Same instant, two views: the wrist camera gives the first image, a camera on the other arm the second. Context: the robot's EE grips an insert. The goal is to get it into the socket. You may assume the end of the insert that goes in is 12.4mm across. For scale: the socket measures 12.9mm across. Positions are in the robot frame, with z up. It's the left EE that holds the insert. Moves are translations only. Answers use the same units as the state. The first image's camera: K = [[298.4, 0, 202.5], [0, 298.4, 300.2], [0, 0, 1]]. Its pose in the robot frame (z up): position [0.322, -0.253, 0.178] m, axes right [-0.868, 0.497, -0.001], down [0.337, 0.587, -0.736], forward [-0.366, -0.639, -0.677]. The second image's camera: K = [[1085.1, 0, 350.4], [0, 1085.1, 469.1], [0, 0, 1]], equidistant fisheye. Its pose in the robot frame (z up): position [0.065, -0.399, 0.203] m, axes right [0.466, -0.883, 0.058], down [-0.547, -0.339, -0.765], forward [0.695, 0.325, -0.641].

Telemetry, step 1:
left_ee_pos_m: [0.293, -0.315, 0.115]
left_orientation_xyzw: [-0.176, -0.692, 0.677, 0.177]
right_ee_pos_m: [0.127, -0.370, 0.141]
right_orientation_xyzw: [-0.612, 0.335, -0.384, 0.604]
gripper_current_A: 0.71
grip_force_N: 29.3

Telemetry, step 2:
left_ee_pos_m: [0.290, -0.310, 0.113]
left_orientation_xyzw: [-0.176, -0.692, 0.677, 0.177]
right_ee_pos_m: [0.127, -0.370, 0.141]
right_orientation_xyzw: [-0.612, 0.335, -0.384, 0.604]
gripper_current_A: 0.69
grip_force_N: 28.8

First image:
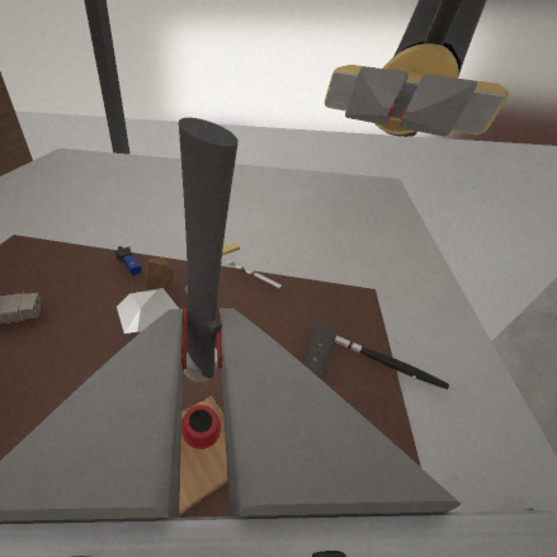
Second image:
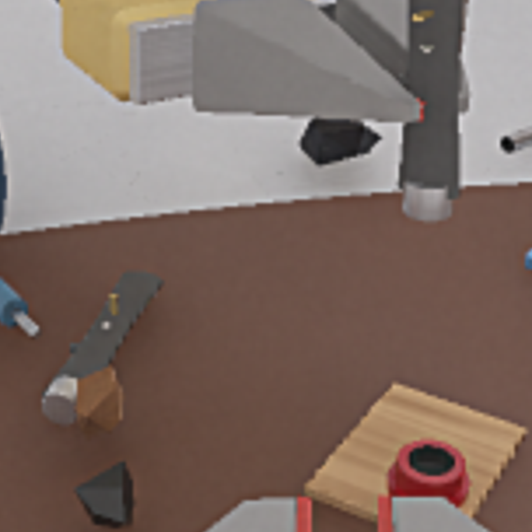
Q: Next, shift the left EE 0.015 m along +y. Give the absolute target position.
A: [0.290, -0.295, 0.113]
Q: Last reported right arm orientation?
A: [-0.612, 0.335, -0.384, 0.604]
